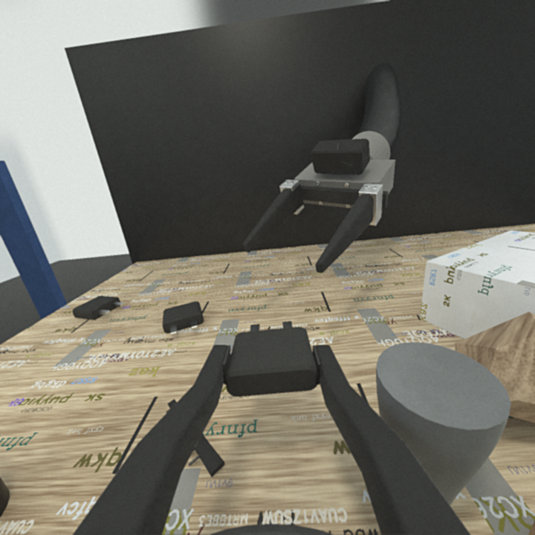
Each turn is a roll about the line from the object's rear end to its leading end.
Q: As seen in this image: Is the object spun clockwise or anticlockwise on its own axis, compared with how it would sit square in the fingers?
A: Anticlockwise
